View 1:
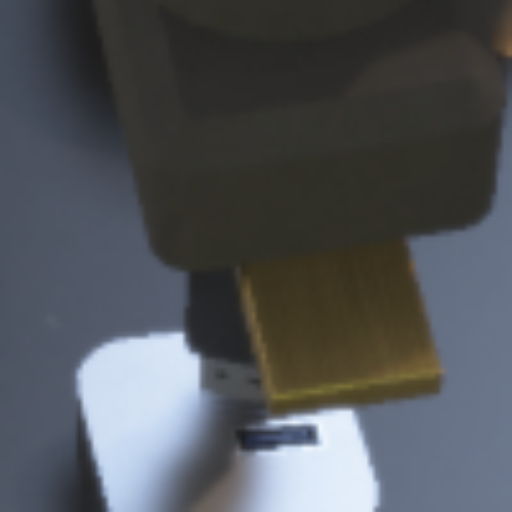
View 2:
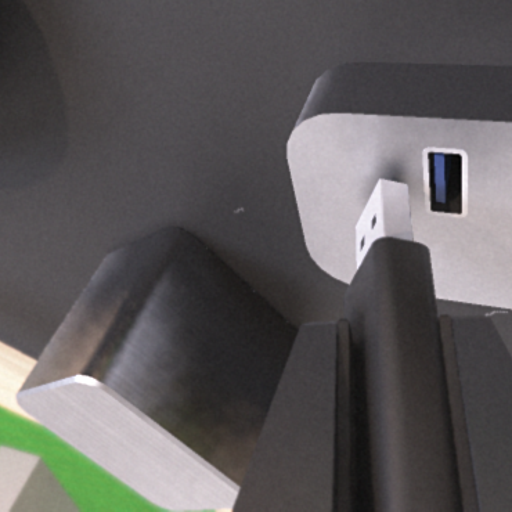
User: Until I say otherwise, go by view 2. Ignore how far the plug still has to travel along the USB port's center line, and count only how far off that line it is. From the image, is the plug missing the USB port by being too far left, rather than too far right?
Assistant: Yes
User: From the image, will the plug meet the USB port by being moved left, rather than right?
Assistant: No
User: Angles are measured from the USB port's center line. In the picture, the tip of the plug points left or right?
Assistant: left
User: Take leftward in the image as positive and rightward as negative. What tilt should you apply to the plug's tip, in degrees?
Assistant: -13°
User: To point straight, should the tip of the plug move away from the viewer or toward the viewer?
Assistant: away
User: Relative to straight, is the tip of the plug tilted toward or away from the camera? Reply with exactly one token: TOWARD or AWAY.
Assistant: TOWARD
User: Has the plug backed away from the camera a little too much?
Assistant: Yes
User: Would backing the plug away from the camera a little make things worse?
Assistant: Yes
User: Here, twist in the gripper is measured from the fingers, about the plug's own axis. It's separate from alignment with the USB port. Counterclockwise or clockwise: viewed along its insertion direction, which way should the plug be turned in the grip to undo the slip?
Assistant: It should be turned counterclockwise in the grip.
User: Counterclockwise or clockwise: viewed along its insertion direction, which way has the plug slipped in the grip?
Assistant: It has slipped clockwise in the grip.
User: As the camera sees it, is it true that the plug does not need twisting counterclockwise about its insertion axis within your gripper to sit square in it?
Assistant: No
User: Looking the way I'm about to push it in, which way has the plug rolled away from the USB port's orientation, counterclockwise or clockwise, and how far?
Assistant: Clockwise, 24°.
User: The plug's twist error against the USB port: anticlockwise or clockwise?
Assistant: The twist error is clockwise.
